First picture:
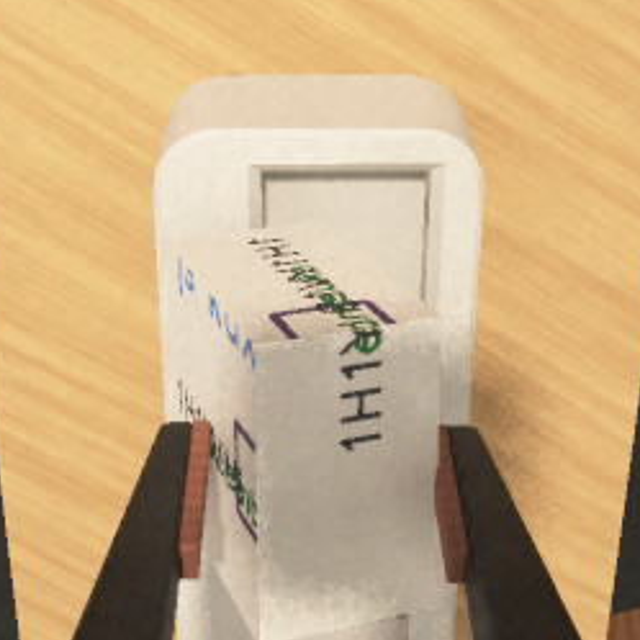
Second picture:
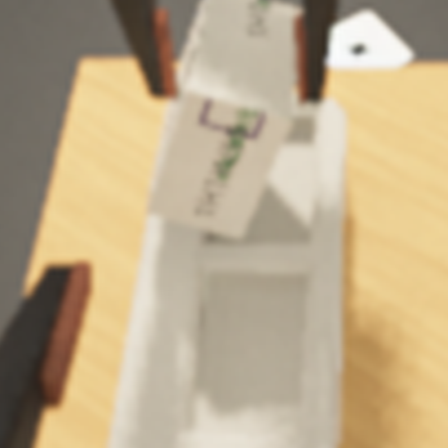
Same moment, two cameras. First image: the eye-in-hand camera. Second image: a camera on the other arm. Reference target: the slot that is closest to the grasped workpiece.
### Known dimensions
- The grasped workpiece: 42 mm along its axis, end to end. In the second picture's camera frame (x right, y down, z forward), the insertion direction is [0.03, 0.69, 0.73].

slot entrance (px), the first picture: [344, 301]
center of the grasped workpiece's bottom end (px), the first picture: [246, 359]
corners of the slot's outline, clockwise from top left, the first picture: [260, 175], [432, 175], [420, 416], [264, 416]
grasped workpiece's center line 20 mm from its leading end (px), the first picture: [291, 413]
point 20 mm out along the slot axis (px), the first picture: [349, 368]
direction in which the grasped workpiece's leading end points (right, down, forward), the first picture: [-0.35, -0.29, 0.89]
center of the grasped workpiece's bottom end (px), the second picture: [202, 167]
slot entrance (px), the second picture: [264, 171]
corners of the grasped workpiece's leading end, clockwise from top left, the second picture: [168, 101], [254, 126], [240, 239], [144, 213]
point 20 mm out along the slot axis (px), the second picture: [260, 121]
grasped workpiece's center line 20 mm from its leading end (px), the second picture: [224, 112]
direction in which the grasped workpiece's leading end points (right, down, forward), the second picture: [-0.32, 0.72, 0.61]
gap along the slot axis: 8.1 mm
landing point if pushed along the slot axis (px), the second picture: [205, 187]
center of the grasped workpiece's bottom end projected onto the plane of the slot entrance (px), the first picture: [248, 332]

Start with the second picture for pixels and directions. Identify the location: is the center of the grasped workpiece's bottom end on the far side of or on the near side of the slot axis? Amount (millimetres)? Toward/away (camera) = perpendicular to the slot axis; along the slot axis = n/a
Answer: near side, 2.8 mm

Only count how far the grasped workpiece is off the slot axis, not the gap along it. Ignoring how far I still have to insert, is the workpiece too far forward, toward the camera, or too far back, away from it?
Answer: It's too far forward.

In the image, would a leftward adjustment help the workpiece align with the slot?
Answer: No

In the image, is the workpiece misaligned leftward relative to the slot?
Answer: Yes

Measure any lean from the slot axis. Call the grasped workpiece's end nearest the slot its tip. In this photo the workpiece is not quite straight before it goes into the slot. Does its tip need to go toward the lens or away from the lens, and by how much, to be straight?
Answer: Away from the lens, 4°

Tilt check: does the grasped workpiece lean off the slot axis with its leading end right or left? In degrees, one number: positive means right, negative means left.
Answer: -21

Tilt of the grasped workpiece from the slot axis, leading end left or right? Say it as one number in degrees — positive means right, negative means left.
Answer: -21

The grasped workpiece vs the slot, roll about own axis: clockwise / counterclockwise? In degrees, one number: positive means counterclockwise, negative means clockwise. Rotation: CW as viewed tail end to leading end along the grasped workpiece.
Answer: -1
